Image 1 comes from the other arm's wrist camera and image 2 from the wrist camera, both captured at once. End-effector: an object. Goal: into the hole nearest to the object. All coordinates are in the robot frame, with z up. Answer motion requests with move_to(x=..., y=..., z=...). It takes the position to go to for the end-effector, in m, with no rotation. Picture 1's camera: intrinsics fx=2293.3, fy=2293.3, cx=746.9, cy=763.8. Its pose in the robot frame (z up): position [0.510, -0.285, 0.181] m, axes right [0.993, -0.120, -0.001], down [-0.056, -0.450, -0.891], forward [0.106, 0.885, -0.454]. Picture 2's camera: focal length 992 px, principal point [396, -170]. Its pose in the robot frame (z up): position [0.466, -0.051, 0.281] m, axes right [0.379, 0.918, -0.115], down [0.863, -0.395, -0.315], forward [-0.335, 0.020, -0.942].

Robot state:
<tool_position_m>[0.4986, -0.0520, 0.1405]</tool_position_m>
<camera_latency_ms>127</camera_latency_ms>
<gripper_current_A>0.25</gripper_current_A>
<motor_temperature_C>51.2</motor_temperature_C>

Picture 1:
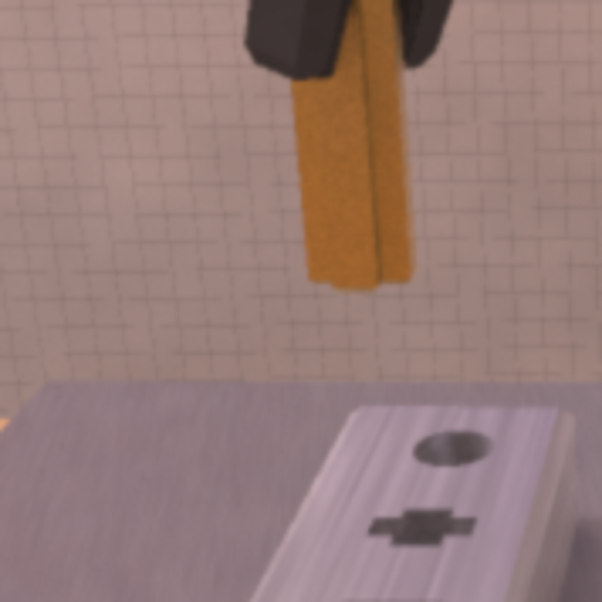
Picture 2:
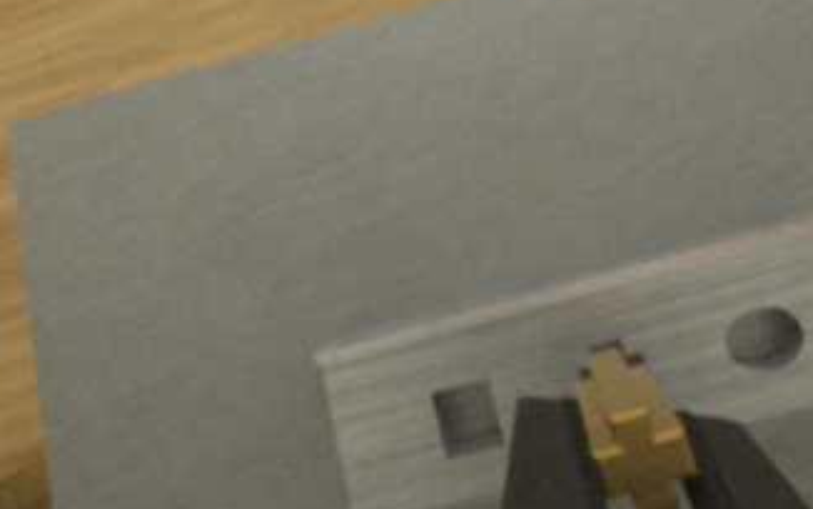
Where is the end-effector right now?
[0.4986, -0.0520, 0.1405]
